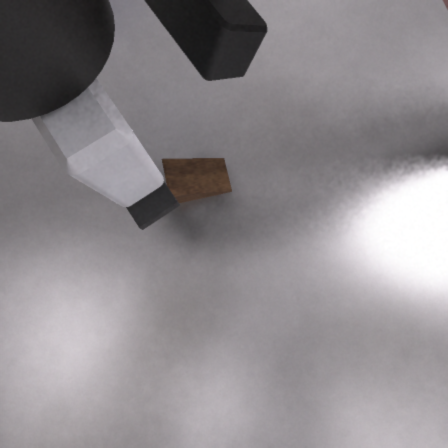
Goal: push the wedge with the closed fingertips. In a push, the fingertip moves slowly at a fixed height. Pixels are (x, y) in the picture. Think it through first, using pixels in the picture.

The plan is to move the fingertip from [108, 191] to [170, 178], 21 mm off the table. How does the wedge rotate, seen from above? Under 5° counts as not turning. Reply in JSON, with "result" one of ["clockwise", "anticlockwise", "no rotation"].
Center of mass: [191, 179]
The line of the push goes through the center of mass.
That leaves almost no lever to turn it.
Answer: {"result": "no rotation"}
